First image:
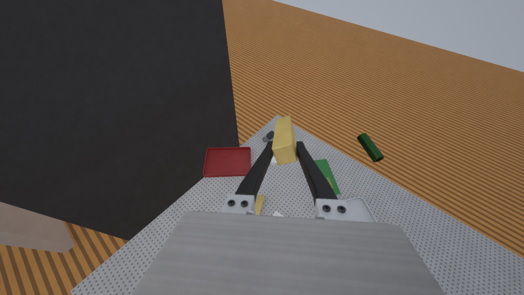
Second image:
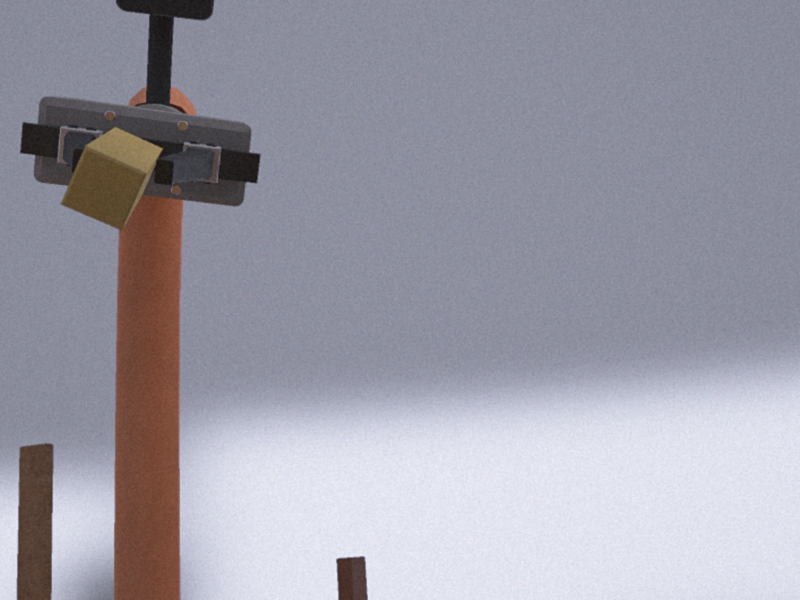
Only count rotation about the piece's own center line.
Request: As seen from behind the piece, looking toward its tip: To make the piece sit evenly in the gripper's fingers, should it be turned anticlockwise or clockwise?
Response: clockwise
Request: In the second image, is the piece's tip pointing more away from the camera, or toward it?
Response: toward
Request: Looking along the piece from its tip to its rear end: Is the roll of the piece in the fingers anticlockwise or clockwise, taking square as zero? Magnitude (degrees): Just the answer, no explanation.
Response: clockwise, 17.6 deg
